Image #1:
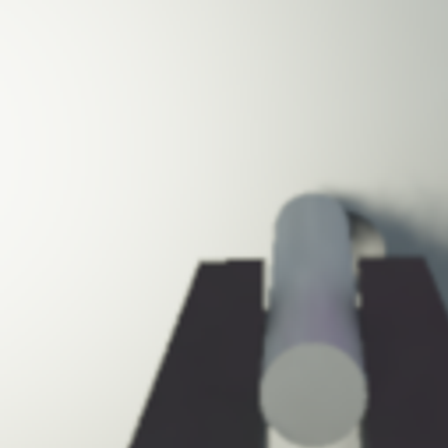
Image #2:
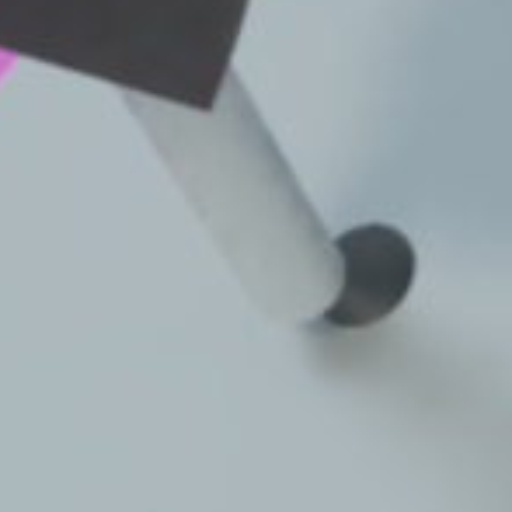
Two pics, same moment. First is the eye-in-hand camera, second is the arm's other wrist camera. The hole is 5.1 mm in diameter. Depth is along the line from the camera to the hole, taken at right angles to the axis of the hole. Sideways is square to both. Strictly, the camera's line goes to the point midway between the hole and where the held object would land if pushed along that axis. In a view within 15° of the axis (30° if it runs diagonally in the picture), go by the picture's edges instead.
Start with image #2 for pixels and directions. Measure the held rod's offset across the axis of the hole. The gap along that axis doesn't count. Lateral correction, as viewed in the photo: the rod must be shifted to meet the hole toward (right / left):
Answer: Right
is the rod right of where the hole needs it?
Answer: no
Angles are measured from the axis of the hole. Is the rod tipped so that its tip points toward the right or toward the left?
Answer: Its tip points toward the left.
